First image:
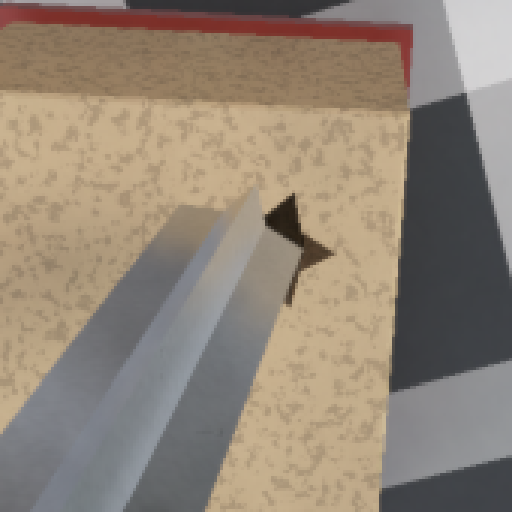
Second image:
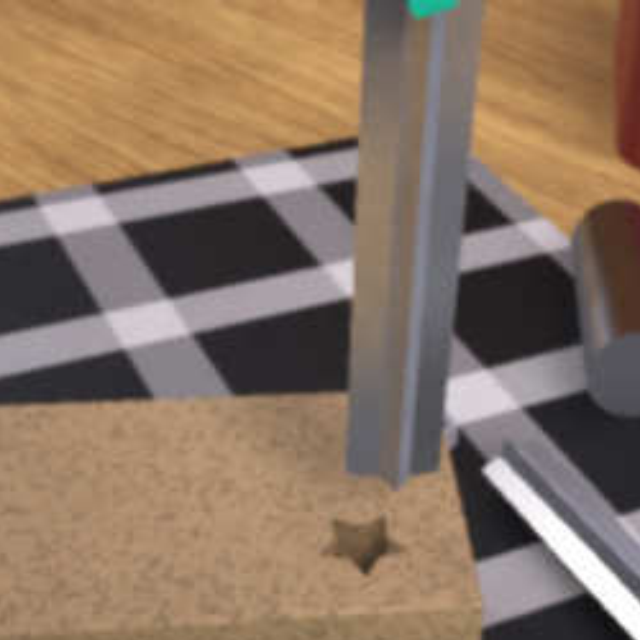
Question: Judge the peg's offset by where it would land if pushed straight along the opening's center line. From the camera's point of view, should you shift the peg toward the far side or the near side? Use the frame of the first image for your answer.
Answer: The far side
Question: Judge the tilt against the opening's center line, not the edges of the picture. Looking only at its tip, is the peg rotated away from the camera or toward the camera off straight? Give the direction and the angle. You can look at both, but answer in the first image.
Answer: Away from the camera, 2°
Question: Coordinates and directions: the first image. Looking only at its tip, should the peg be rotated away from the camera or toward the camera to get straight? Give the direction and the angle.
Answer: Toward the camera, 2°
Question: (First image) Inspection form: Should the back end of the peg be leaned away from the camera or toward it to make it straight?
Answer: The back end should be leaned 2° away from the camera.
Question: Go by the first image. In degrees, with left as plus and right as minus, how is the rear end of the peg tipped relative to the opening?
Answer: +4°
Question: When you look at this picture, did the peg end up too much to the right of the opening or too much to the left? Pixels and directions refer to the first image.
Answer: left
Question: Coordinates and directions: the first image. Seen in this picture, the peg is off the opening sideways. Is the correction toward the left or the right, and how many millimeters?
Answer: Toward the right, 4.1 mm
